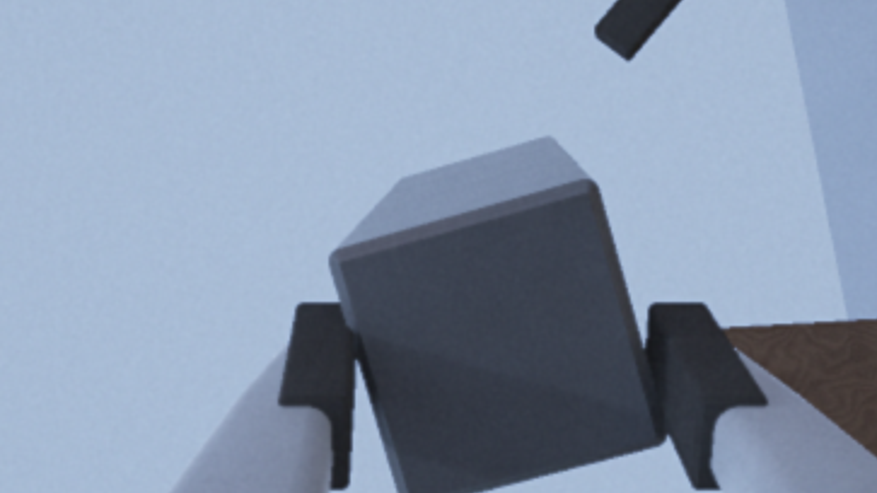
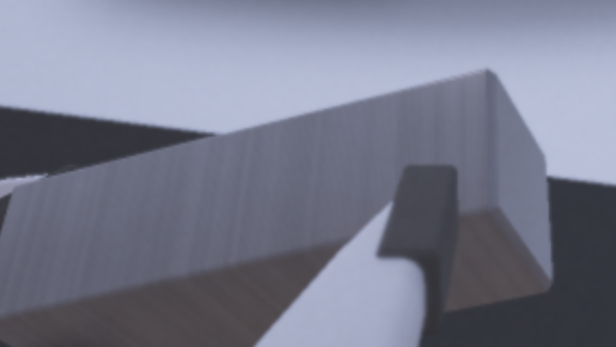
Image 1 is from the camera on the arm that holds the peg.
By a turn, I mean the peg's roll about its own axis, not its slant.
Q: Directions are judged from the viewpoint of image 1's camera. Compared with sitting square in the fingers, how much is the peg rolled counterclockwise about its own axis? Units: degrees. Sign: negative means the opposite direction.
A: 16
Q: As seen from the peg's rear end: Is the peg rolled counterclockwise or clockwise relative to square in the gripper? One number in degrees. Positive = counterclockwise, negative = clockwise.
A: 16
